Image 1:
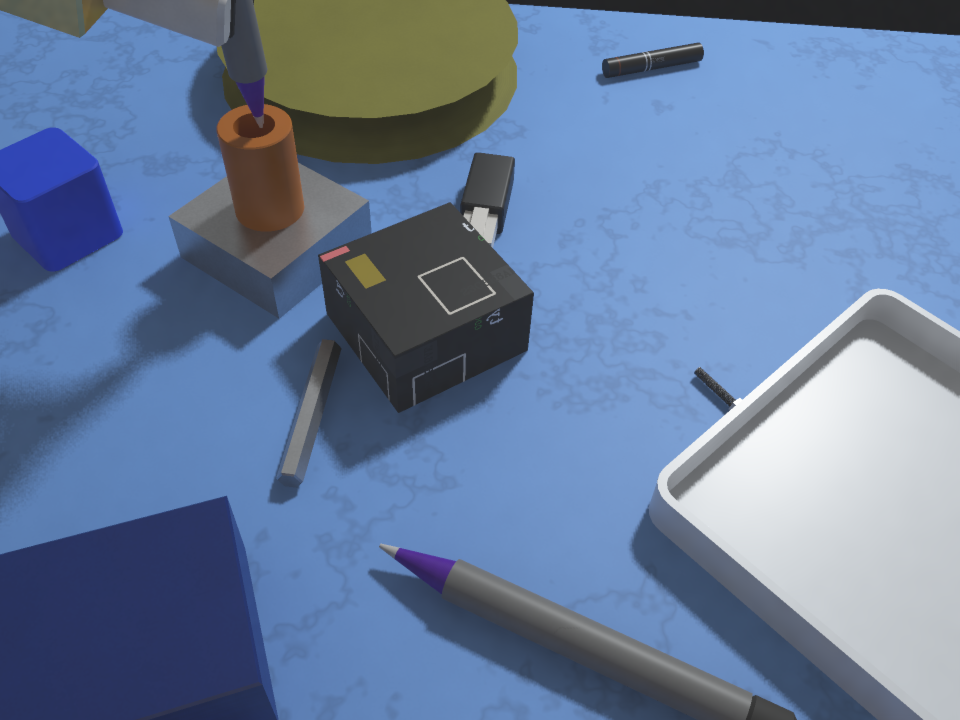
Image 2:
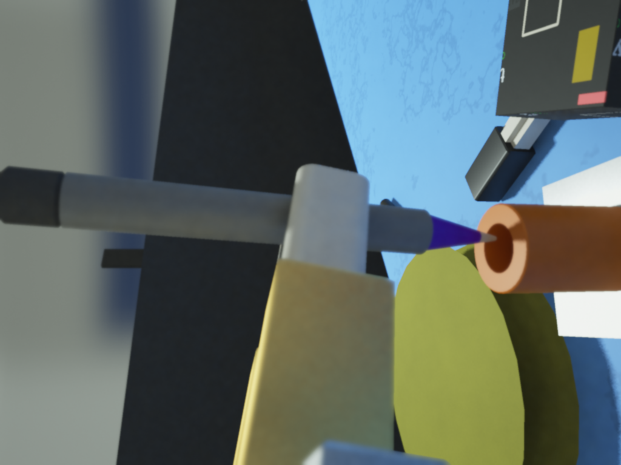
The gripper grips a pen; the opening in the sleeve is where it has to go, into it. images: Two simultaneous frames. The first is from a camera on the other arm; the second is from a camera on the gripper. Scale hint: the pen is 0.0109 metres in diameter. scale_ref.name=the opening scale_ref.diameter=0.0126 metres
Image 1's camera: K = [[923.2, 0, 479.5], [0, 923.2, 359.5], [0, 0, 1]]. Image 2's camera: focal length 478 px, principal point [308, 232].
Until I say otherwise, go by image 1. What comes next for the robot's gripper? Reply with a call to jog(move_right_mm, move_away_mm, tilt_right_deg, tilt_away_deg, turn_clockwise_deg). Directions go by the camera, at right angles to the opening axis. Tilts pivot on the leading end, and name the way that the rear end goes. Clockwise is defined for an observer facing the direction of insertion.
jog(-2.0, 1.6, 2, 6, 0)
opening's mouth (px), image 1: [254, 125]
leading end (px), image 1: [261, 126]
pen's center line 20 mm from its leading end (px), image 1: [248, 73]
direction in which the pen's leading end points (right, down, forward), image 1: [-0.02, 0.55, 0.83]
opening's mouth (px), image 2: [498, 248]
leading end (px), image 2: [495, 238]
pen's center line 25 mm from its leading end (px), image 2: [405, 230]
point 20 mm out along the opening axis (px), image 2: [423, 247]
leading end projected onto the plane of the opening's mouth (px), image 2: [495, 238]
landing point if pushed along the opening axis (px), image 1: [261, 127]
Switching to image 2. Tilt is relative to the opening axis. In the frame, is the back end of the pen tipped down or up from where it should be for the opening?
up
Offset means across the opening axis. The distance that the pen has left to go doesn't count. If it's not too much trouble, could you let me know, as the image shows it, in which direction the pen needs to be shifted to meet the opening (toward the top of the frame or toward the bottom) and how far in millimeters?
Toward the bottom of the frame, 2 mm
